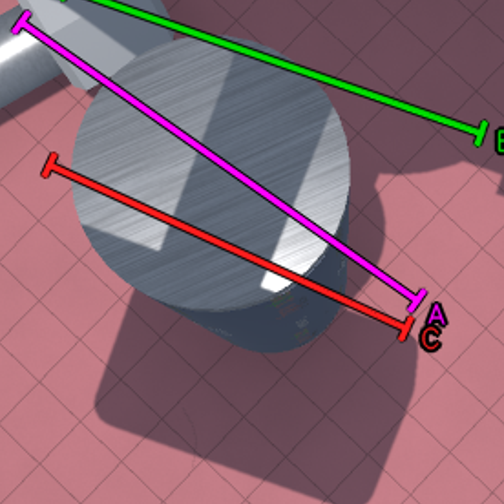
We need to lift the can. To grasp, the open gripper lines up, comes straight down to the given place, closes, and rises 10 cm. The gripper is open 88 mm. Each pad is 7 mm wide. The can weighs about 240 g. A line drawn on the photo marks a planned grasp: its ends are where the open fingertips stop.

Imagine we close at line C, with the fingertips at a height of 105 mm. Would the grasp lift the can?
Yes.
